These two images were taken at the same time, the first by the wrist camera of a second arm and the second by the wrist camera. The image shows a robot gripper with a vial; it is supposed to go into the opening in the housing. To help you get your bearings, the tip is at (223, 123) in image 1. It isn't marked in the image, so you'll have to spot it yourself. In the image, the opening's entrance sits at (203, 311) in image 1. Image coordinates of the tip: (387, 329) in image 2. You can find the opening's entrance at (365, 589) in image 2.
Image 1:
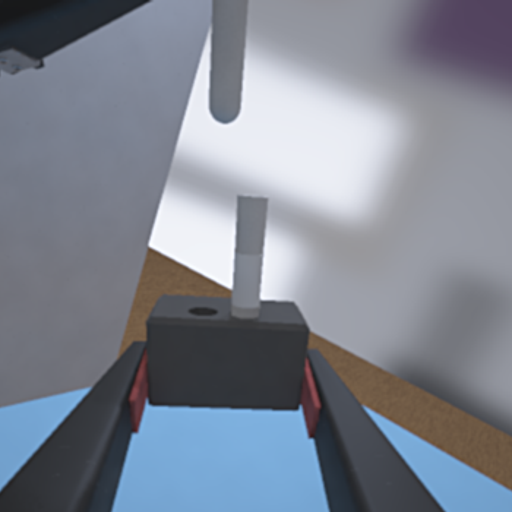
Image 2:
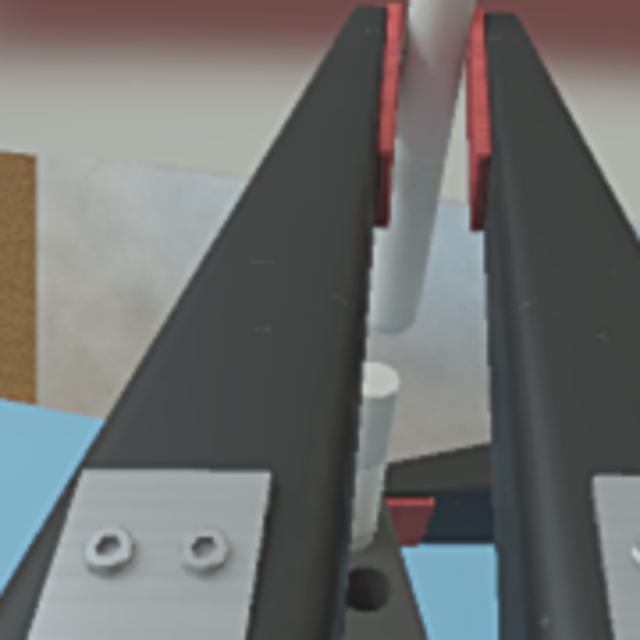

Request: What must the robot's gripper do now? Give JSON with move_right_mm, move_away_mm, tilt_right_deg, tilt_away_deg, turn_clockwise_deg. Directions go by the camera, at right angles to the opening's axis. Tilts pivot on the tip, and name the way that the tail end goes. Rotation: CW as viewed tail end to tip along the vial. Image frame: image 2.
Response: {"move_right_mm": 4.3, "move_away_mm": -4.0, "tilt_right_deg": 0, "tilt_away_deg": -1, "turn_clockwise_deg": 0}
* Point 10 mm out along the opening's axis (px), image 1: (203, 287)
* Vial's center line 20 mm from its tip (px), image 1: (227, 55)
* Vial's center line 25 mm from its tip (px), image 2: (405, 223)
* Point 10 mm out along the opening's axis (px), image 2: (371, 556)
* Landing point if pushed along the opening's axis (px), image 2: (349, 571)
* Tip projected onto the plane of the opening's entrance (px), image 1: (216, 310)
